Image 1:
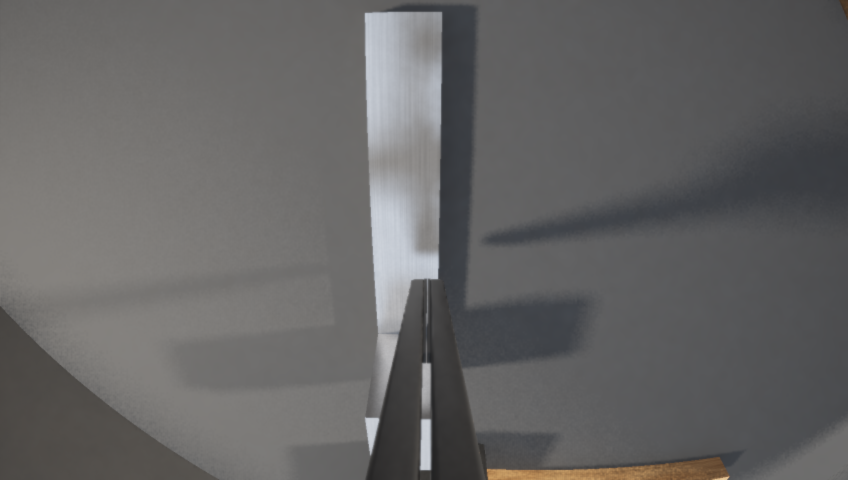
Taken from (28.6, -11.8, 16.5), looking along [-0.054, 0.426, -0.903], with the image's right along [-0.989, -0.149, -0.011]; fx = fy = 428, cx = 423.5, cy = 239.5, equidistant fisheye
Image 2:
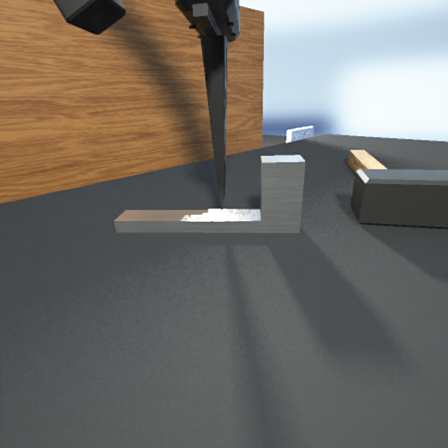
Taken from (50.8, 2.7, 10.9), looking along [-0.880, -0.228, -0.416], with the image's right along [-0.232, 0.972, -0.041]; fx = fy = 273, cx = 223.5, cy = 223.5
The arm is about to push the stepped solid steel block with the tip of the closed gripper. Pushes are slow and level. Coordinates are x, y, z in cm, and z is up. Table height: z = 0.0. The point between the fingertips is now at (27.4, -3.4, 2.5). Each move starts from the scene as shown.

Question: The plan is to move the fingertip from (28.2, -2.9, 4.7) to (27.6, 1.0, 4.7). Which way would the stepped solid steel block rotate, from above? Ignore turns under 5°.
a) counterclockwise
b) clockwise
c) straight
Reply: c

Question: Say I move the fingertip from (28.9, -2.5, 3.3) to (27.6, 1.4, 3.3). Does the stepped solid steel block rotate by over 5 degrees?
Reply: No

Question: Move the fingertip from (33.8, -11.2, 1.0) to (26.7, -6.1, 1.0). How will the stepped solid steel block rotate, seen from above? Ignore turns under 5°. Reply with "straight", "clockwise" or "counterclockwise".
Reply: clockwise
